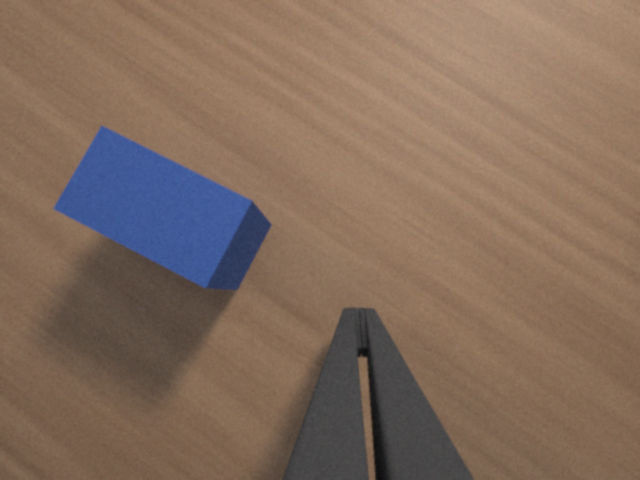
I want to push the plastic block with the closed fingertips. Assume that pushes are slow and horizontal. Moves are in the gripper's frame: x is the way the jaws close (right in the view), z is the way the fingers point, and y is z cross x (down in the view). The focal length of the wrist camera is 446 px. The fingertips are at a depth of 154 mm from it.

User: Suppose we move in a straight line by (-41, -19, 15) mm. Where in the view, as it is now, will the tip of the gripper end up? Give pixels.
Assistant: (242, 242)

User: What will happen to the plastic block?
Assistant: It slides along with almost no turn.
